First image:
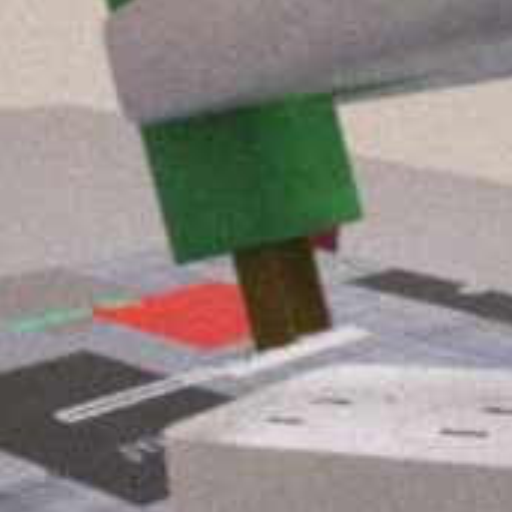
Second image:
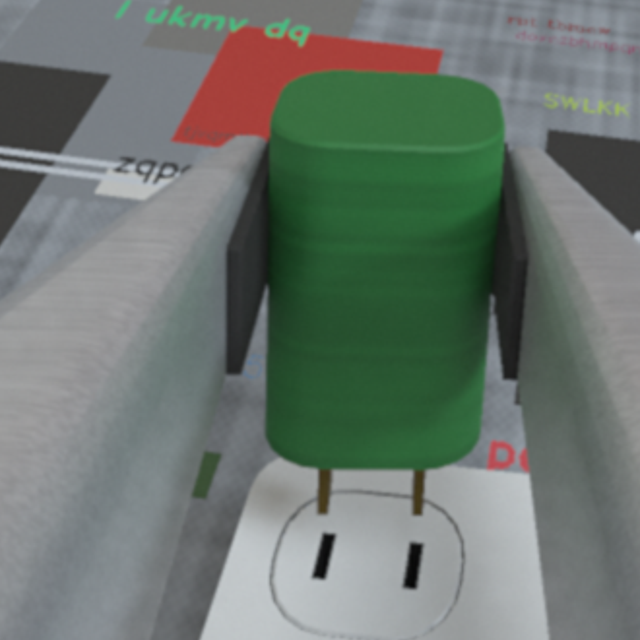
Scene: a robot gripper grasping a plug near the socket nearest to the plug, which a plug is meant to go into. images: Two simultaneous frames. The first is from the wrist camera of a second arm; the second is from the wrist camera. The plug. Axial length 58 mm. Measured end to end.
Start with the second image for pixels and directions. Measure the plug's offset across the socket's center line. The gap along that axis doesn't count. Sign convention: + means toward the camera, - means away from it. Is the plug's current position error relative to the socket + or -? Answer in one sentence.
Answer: The error is -.
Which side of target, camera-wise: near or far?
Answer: Far.
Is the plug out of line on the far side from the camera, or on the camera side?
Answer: On the far side from the camera, 1.5 mm.
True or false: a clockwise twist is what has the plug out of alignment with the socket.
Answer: False
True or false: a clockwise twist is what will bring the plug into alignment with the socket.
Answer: True
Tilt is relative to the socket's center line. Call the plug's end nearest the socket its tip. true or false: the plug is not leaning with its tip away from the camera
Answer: true
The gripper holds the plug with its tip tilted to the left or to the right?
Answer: The tip is tilted to the left.
